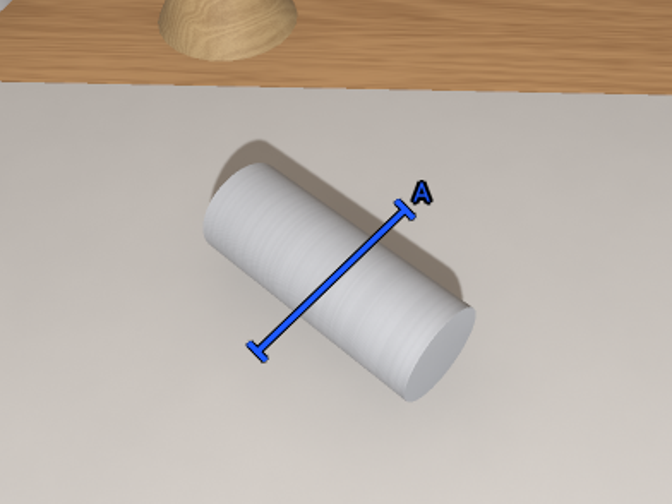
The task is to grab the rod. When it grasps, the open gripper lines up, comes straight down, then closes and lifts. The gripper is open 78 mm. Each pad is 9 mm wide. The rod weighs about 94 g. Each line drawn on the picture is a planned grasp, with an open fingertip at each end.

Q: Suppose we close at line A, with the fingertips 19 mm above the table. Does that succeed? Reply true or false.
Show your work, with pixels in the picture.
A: Open fingertips: (257, 351) and (405, 209)
Way in: clear.
The fingers overlap it by 18 mm from their tips.
Width at the pads: 36 mm
Once gripped, the pads press on it about 5° from head-on.
Weight: about 94 g
Center of mass: (335, 275), 1 mm horizontally from the middle of where it's gripped
The pads can hold that.
Answer: true
